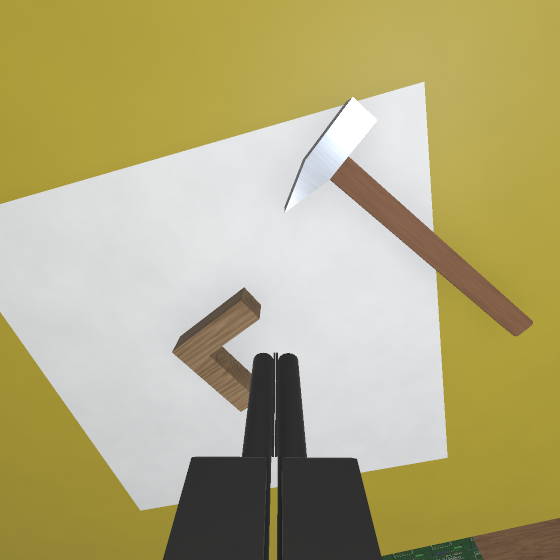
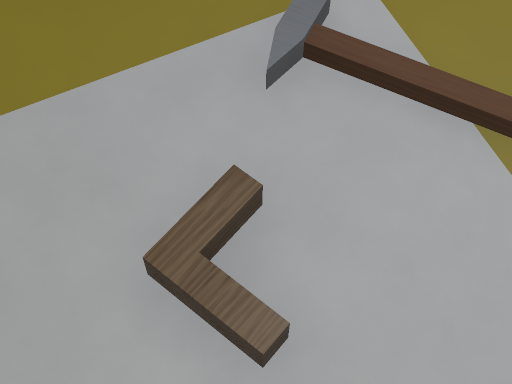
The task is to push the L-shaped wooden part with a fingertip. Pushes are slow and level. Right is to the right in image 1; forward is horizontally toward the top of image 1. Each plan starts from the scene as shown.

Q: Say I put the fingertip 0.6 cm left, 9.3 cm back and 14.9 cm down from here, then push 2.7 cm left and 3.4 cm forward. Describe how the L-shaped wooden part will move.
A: It slides, and turns counterclockwise by about 15° (seen from above).

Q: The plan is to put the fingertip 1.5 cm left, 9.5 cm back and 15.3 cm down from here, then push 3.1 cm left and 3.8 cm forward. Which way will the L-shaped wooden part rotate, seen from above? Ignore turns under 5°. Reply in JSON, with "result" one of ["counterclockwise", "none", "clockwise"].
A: {"result": "counterclockwise"}

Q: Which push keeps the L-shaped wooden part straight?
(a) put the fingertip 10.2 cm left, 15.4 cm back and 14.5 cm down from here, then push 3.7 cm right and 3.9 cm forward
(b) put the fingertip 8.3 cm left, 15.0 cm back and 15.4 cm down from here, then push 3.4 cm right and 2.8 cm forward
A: (a)

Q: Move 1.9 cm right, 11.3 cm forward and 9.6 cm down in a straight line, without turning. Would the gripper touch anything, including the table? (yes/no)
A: no

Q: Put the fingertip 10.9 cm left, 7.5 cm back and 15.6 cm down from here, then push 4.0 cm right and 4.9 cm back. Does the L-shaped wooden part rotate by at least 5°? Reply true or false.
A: true

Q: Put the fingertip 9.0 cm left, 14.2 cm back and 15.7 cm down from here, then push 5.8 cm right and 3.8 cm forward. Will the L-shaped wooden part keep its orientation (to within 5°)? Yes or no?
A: No
